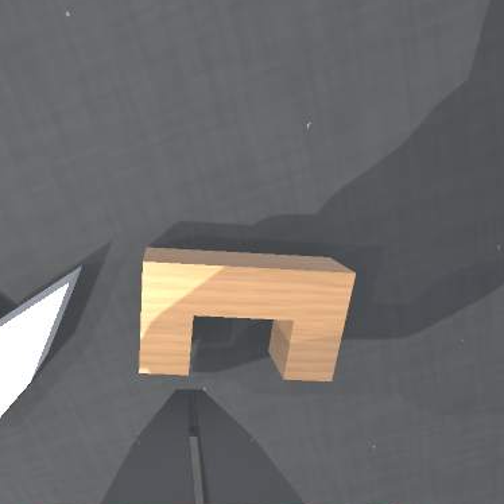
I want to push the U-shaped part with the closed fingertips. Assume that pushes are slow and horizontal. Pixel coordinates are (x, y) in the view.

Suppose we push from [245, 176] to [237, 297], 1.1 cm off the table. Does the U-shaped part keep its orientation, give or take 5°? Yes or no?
Yes

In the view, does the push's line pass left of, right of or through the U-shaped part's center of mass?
Through it

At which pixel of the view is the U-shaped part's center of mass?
[238, 304]
